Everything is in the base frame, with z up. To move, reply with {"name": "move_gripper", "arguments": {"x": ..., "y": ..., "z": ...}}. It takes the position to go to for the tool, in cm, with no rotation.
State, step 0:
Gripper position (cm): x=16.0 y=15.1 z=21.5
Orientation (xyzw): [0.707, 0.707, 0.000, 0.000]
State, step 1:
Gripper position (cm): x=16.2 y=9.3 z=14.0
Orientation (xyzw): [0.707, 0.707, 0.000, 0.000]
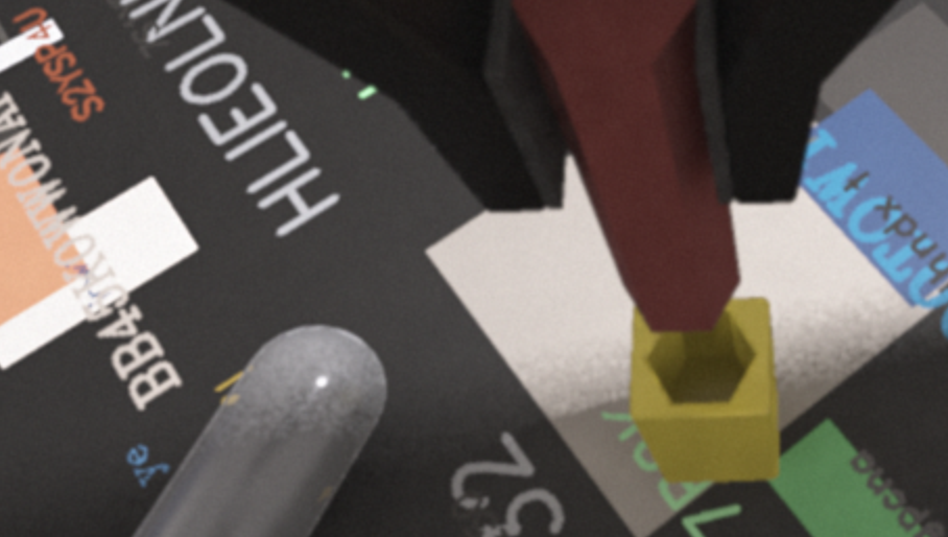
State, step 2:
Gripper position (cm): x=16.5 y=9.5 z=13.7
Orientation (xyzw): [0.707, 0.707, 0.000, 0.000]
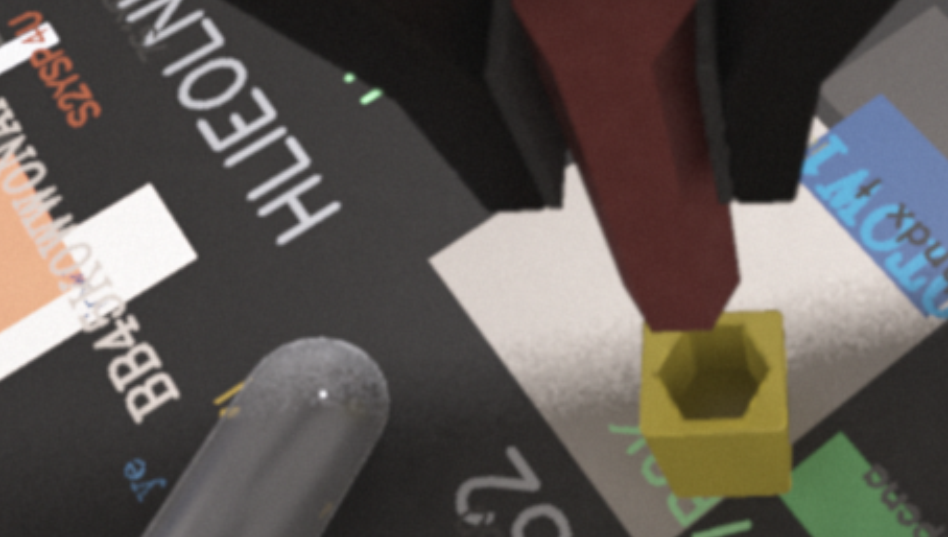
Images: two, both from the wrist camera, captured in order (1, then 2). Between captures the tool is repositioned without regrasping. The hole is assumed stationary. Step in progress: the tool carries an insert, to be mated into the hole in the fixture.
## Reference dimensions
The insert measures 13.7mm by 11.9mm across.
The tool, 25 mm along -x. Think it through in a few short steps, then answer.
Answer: Now at x=16.5 y=9.5 z=13.7
Move by x=-2.5 y=0.0 z=0.0
x: 16.5 - 2.5 = 14.0
y: 9.5 + 0.0 = 9.5
z: 13.7 + 0.0 = 13.7
So: {"name": "move_gripper", "arguments": {"x": 14.0, "y": 9.5, "z": 13.7}}
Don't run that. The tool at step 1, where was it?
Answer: x=16.2 y=9.3 z=14.0
